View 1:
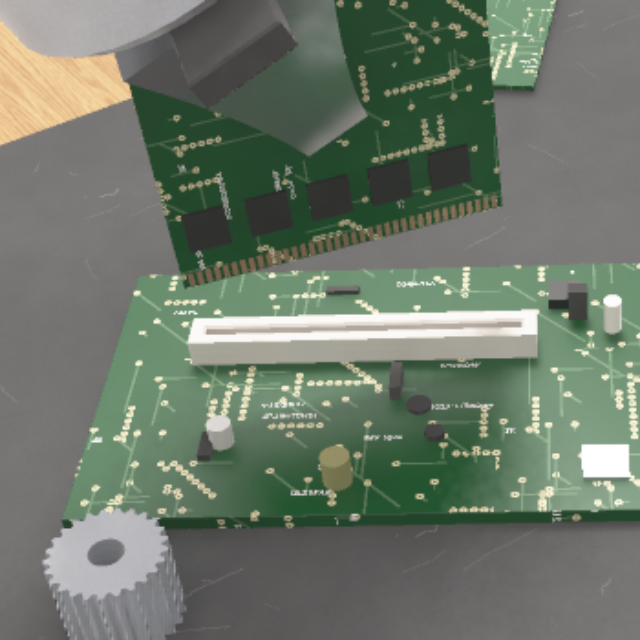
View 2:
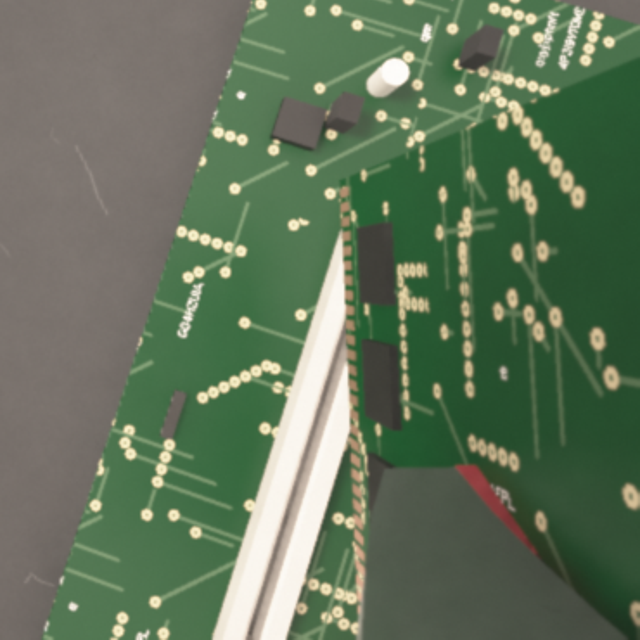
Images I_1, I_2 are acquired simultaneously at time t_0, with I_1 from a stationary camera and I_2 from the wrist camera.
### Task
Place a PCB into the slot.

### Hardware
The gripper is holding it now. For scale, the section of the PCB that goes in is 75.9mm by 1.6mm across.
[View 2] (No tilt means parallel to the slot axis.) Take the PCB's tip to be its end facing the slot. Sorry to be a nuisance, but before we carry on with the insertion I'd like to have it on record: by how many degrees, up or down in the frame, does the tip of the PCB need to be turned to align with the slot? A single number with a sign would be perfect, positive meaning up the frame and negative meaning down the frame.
-2°
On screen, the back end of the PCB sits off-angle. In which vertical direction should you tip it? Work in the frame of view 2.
Up
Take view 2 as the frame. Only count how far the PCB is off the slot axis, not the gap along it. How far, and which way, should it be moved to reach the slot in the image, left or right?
0.9 mm right
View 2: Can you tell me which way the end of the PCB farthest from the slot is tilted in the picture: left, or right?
Right
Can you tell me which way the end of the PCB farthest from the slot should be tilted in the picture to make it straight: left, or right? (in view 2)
Left
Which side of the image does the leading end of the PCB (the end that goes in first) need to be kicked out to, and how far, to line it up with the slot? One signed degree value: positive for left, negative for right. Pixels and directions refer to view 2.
-2°
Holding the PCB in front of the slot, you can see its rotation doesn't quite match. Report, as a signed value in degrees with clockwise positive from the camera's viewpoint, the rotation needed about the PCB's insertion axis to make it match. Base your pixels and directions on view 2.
+20 degrees
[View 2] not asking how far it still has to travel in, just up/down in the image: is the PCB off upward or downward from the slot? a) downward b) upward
a
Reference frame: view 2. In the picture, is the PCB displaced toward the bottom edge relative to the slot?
Yes
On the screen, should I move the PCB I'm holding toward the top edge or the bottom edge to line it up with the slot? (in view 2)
top
